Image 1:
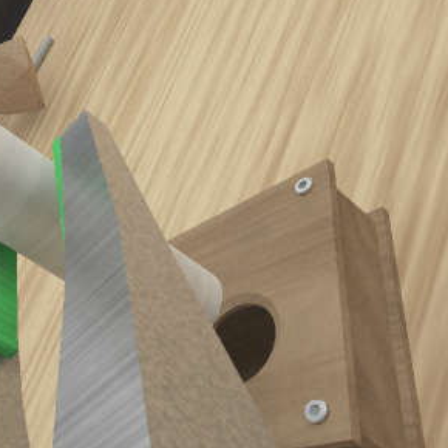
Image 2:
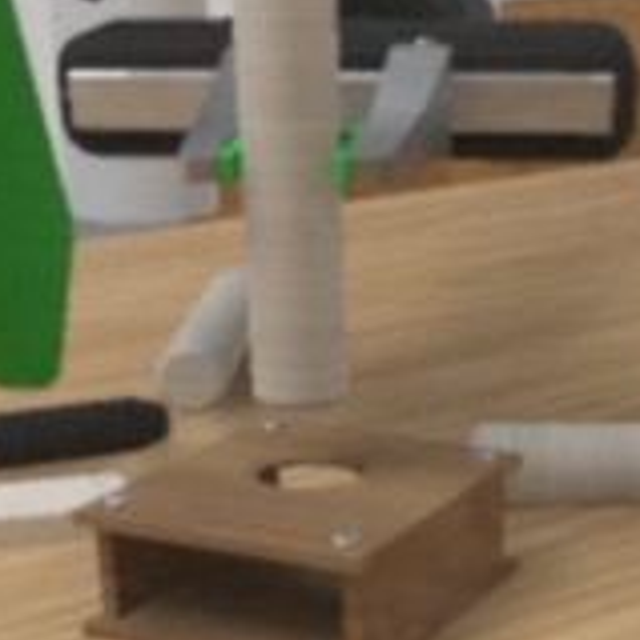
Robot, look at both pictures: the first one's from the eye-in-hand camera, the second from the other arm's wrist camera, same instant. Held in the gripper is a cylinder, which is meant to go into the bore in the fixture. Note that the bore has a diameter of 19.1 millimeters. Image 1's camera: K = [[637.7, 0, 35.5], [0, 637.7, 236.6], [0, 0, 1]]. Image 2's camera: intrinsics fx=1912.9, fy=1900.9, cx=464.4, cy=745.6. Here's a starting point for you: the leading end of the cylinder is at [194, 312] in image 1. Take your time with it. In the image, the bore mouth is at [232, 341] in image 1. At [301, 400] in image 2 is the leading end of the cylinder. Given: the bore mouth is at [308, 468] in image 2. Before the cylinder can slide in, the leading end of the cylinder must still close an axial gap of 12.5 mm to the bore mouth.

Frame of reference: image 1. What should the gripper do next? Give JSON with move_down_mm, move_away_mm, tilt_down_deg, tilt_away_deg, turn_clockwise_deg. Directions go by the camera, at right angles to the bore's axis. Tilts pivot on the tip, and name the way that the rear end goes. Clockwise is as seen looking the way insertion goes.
{"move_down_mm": 0.7, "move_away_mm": 0.4, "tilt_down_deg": 0, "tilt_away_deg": 0, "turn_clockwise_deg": 0}
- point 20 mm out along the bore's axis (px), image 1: [165, 297]
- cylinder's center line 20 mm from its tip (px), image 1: [121, 264]
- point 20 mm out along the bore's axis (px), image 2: [304, 358]
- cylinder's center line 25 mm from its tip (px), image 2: [295, 258]
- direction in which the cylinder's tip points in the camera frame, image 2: [0.00, 0.90, 0.43]
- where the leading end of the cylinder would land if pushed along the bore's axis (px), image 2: [304, 468]
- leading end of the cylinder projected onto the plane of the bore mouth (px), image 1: [235, 339]
